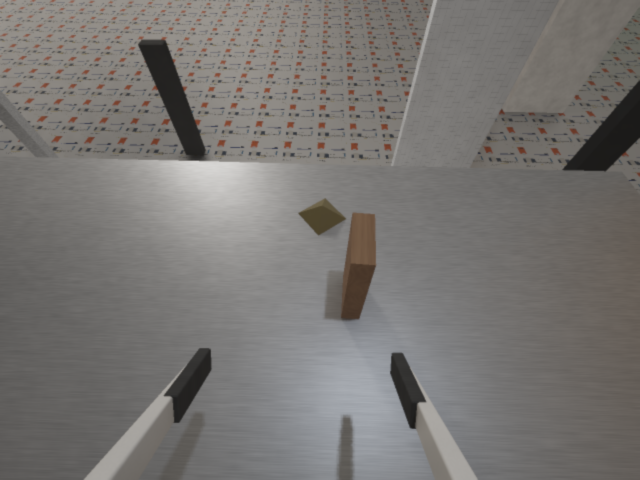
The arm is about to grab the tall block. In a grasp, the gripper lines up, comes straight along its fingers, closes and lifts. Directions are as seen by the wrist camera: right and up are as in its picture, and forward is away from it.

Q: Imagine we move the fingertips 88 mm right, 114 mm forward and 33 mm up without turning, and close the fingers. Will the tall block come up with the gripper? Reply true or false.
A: false

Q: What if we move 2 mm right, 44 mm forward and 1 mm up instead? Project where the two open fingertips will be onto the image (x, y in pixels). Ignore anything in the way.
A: [237, 333] and [379, 336]

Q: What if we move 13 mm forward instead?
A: [219, 350] and [385, 354]
